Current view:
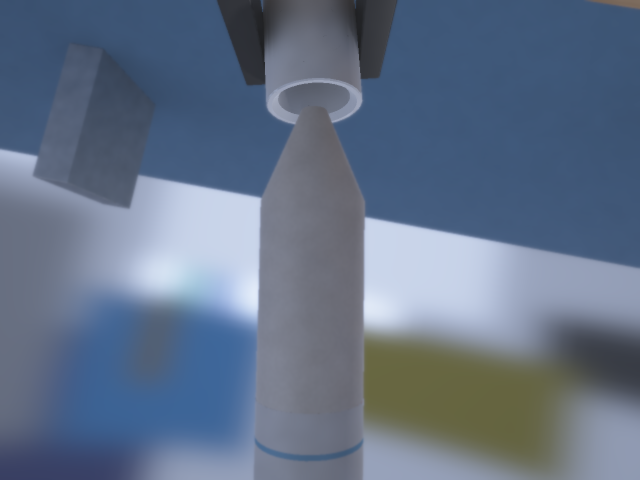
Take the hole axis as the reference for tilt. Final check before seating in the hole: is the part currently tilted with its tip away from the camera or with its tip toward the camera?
It is tilted with its tip 6° toward the camera.

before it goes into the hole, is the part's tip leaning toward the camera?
yes

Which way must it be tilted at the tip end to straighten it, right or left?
left

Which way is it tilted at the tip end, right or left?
right

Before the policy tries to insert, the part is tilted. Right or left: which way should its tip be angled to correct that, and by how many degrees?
Left, 4 degrees

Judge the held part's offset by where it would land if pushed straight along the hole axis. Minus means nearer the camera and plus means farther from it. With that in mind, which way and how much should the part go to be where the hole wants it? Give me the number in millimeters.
+40.0 mm

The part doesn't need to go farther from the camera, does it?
Yes, it does.

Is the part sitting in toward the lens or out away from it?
in
